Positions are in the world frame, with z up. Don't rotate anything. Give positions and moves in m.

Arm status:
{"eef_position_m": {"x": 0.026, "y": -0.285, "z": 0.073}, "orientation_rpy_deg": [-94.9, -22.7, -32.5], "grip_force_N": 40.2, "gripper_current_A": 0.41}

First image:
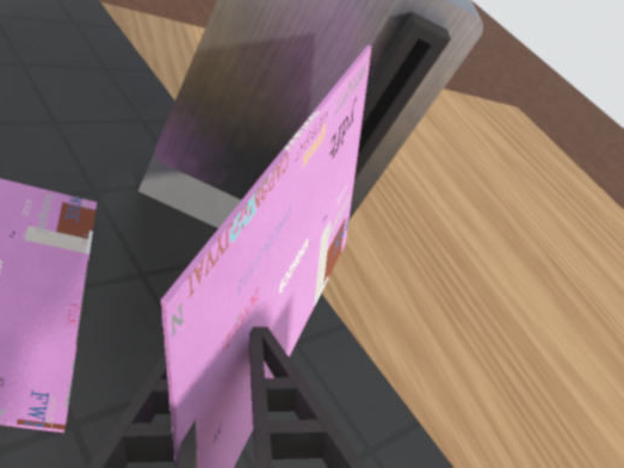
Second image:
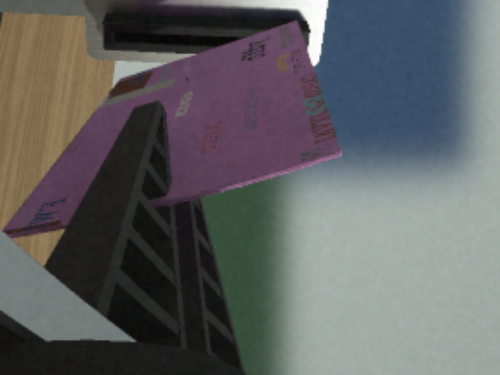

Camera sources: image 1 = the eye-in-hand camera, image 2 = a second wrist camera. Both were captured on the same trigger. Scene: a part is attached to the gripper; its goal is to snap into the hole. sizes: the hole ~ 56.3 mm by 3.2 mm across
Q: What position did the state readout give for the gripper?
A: {"x": 0.026, "y": -0.285, "z": 0.073}

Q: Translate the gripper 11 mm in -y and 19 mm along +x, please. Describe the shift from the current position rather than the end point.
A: {"x": 0.019, "y": -0.011, "z": 0.000}
